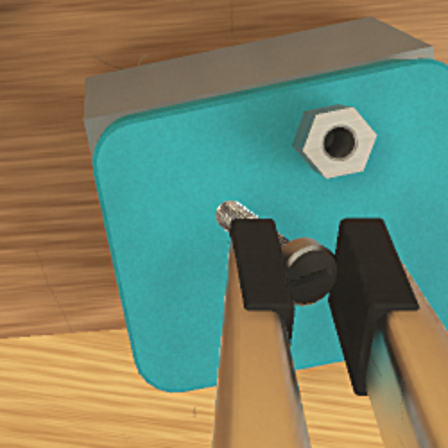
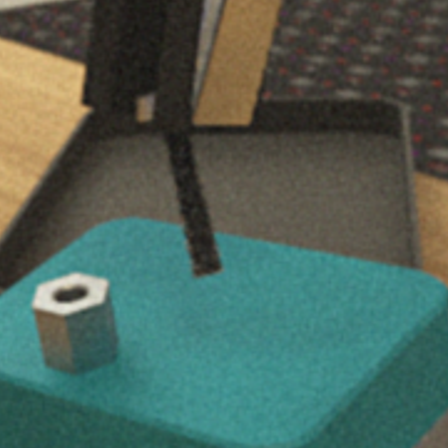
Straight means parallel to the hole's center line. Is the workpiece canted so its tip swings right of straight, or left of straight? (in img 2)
Right
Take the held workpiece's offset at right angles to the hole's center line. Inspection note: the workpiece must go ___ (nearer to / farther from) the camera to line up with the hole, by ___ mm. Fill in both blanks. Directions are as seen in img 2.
Farther from, 9.8 mm
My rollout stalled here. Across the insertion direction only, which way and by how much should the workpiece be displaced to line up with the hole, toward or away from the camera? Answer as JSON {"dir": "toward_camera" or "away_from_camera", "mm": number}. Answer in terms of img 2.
{"dir": "away_from_camera", "mm": 9.8}
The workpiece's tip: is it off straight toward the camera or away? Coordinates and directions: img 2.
Toward, by 22.3°.
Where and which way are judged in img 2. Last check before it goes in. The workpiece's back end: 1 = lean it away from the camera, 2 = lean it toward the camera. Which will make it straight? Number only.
2
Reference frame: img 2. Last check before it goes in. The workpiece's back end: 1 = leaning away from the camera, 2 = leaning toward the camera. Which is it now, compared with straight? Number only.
1
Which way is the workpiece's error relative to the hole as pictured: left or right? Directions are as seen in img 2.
Right
